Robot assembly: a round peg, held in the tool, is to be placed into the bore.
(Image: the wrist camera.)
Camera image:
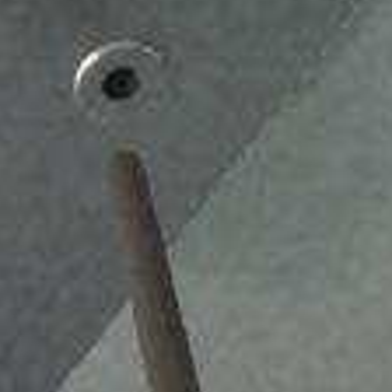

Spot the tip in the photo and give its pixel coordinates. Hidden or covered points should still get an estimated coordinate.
(122, 165)
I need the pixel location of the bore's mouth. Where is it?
(121, 83)
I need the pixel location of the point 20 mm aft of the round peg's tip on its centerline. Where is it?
(149, 278)
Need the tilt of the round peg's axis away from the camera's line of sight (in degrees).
34
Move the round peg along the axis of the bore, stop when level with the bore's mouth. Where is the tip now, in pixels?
(100, 101)
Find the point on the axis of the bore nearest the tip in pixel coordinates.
(144, 146)
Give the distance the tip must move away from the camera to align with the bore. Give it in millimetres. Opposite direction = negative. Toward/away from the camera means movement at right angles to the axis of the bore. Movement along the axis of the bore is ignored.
-1.4
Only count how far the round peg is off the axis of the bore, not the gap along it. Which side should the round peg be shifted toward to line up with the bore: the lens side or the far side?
the lens side
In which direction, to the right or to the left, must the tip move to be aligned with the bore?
right
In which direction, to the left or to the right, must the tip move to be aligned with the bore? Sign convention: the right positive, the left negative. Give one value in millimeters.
3.0
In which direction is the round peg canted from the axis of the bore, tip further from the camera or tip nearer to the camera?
further
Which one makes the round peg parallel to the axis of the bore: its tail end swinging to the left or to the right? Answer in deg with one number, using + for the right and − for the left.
4
